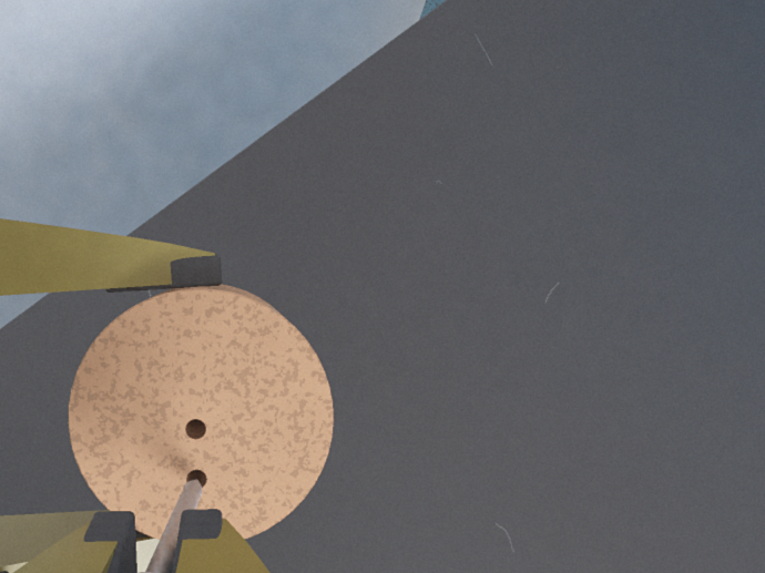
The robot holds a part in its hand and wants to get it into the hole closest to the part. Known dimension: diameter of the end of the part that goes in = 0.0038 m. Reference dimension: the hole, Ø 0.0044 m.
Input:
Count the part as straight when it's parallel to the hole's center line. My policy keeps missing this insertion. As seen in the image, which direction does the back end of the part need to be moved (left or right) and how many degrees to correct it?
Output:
Right, 5 degrees

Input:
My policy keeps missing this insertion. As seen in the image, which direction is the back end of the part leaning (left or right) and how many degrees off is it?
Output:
Left, 5 degrees
